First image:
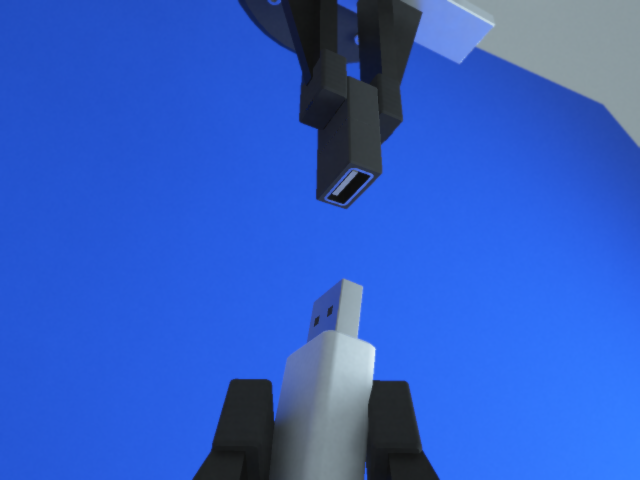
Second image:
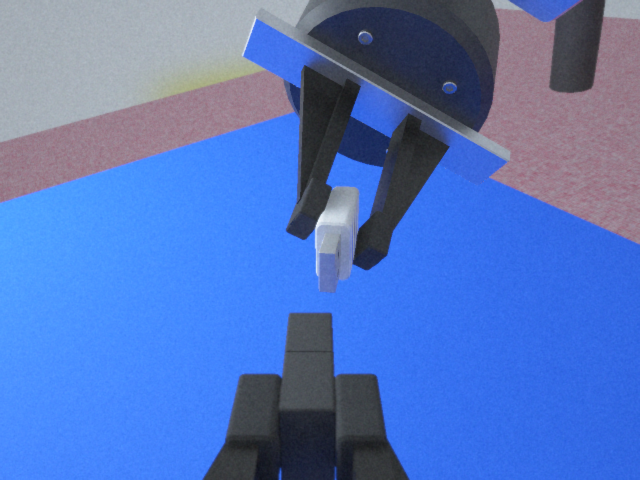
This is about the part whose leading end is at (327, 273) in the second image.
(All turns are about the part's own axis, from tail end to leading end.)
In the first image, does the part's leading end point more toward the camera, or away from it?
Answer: Away
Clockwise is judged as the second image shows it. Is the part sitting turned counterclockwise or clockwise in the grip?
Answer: Counterclockwise
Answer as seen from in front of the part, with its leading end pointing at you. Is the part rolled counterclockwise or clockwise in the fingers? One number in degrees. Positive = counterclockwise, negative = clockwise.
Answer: 29
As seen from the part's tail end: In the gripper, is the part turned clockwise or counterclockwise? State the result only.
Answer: Clockwise
